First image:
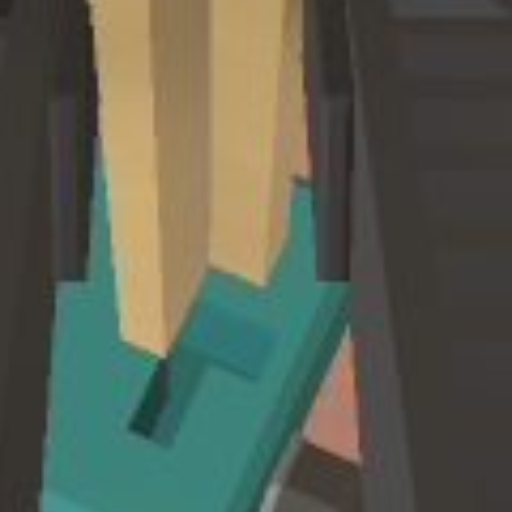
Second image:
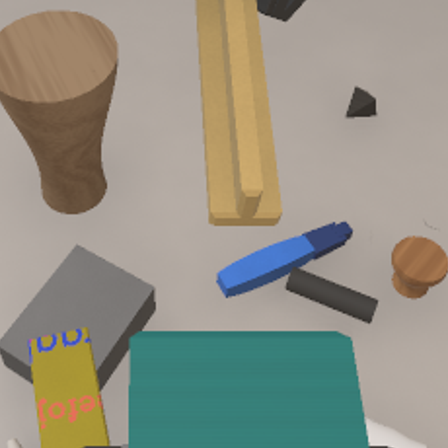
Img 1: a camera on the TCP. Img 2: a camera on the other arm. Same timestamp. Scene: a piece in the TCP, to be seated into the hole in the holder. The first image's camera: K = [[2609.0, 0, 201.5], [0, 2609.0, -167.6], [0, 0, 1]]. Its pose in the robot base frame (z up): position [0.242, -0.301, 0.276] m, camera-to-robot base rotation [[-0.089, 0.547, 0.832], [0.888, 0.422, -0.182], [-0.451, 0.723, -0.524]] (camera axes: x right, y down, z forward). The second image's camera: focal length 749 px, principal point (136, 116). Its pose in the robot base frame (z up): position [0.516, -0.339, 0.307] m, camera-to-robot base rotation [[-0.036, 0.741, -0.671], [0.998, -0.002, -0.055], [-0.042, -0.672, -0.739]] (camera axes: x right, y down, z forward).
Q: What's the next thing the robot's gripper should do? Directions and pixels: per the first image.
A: It's lined up and straight, so push it straight in.
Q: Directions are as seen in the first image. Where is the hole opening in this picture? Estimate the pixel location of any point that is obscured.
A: (180, 370)
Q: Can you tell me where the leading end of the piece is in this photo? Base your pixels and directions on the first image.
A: (178, 278)
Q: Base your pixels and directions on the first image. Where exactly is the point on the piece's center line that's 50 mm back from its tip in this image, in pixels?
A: (172, 38)
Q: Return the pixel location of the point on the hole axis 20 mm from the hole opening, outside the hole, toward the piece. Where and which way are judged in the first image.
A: (178, 305)
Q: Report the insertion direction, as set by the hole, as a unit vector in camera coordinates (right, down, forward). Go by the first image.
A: [0.00, 0.46, 0.89]
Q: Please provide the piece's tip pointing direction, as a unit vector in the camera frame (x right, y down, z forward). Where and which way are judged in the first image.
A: [0.00, 0.46, 0.89]
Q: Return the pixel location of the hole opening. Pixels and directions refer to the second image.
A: (262, 360)
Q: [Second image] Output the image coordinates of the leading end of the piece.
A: (248, 211)
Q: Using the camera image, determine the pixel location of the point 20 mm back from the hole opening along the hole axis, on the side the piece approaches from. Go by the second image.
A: (251, 246)
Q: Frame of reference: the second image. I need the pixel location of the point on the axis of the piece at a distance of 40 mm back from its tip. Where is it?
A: (232, 43)
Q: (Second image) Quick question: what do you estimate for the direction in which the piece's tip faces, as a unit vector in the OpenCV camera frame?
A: [0.00, 0.83, -0.56]
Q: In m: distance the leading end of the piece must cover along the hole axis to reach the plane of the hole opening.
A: 0.0270 m
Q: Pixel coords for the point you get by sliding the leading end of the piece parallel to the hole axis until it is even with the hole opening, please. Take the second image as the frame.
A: (262, 360)
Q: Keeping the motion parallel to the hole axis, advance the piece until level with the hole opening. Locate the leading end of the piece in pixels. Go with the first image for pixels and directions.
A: (180, 369)
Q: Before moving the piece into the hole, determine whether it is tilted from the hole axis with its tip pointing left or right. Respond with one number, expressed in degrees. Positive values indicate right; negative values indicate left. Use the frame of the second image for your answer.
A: 0
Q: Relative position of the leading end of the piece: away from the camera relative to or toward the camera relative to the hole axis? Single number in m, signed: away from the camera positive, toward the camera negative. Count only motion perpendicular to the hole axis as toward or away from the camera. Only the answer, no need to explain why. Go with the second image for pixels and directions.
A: 0.0001
